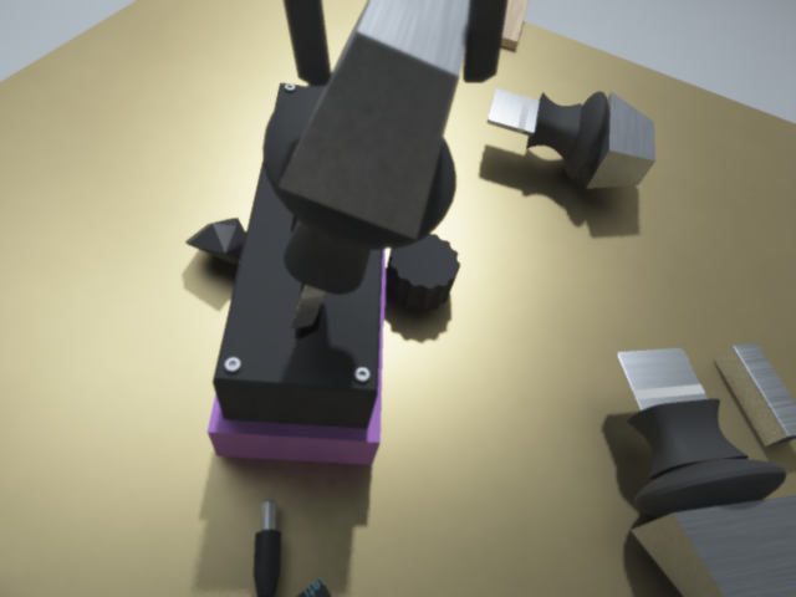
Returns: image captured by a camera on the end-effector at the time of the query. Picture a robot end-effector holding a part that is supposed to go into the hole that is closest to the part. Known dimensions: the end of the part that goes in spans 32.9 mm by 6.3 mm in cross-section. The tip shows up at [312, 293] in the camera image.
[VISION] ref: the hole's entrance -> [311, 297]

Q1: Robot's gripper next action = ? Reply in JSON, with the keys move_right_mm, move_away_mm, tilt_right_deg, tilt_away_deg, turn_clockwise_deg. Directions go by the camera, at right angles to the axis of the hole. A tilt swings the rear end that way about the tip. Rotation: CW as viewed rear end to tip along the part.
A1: {"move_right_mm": -0.4, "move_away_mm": 5.5, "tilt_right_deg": -11, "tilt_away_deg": -1, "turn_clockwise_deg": -9}
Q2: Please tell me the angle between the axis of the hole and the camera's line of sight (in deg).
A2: 34°
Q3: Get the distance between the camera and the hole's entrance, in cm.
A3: 18.9 cm
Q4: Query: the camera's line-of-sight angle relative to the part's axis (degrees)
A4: 37°
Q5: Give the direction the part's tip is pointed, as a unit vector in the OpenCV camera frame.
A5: [-0.34, 0.55, 0.76]
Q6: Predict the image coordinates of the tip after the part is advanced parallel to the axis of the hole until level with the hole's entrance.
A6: [311, 310]
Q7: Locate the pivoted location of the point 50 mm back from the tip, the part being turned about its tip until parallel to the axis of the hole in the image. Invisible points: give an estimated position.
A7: [316, 179]
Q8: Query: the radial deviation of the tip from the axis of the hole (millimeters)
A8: 5.5 mm
